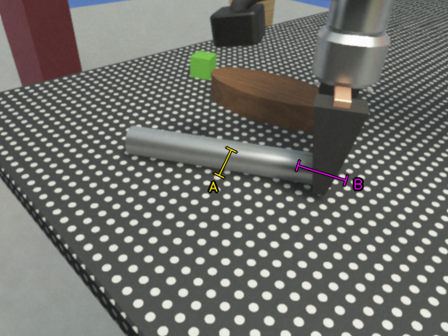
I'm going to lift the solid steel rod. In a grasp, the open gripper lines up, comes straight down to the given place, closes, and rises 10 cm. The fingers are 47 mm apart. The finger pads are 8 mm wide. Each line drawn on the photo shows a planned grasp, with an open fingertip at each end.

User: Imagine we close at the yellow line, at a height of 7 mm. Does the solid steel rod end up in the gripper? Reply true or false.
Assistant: true
